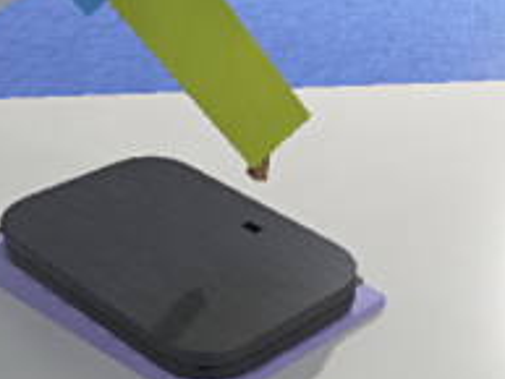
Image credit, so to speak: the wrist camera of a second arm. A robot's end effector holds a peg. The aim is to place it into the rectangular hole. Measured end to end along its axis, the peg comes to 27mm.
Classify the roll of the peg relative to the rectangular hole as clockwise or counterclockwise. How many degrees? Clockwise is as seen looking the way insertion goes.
Hard to tell from this view: somewhere between 62° clockwise and 8° clockwise. A closer look or another angle would help.

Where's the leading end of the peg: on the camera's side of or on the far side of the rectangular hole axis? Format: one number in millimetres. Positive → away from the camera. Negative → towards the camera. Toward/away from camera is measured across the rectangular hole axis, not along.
-1.3

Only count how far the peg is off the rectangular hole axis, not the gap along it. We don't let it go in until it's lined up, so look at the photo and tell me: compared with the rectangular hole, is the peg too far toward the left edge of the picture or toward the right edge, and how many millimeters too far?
Toward the right edge, 1.7 mm

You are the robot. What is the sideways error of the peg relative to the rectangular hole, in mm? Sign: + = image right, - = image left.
+1.7 mm

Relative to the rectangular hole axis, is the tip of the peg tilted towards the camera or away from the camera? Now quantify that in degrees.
Can't tell exactly from this view: probably between 22° towards and 11° away. I'd look again from closer, or from another side.

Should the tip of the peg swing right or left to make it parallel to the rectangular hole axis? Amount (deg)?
Unclear from this view: somewhere between 13° left and 20° right. A closer look or another angle would help.

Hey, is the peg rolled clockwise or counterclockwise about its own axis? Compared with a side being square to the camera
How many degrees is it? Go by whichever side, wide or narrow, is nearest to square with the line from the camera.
Hard to tell from this view: probably between 5° clockwise and 50° counterclockwise. I'd look again from closer, or from another side.
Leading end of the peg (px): (256, 177)
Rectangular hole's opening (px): (252, 227)
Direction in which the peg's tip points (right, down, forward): [-0.16, 0.84, 0.52]

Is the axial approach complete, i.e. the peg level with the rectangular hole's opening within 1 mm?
No
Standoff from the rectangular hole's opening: 19.0 mm
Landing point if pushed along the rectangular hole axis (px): (257, 229)
